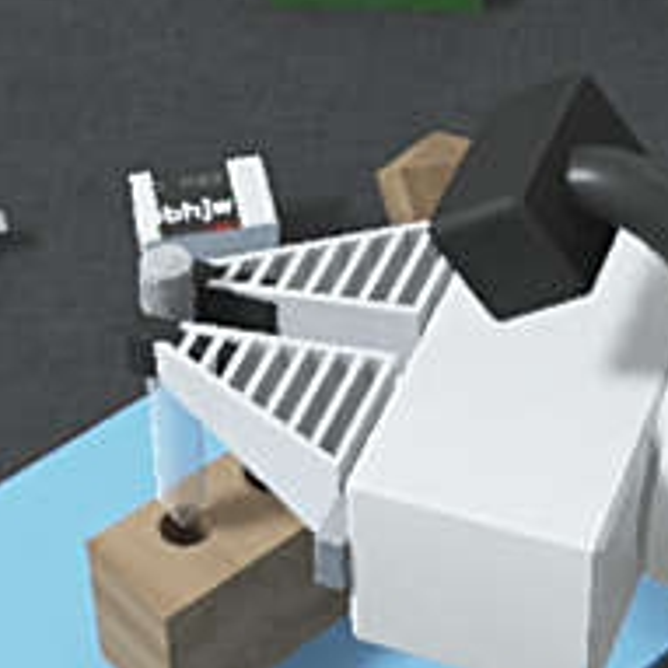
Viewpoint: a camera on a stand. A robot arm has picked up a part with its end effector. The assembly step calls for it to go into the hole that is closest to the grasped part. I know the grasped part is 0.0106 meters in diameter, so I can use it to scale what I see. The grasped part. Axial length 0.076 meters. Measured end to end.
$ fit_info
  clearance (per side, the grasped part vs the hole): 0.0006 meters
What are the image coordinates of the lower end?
(184, 521)

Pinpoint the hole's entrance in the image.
(186, 524)

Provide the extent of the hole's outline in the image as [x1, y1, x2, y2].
[160, 504, 213, 545]

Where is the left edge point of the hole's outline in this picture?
(160, 527)

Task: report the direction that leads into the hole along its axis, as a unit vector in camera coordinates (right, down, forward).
[-0.04, 0.78, 0.63]

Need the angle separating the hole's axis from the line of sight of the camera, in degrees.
41 degrees

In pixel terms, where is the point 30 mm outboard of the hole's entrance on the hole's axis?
(178, 433)

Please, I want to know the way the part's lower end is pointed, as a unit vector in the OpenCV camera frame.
[-0.05, 0.81, 0.58]

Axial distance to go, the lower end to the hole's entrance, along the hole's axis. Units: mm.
1 mm

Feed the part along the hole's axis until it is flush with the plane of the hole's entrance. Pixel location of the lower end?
(184, 525)

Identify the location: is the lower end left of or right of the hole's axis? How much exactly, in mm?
0 mm

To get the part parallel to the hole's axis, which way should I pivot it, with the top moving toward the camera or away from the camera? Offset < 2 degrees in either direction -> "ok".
toward

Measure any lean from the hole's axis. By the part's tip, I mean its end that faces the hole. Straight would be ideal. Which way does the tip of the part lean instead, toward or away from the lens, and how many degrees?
Toward the lens, 3°
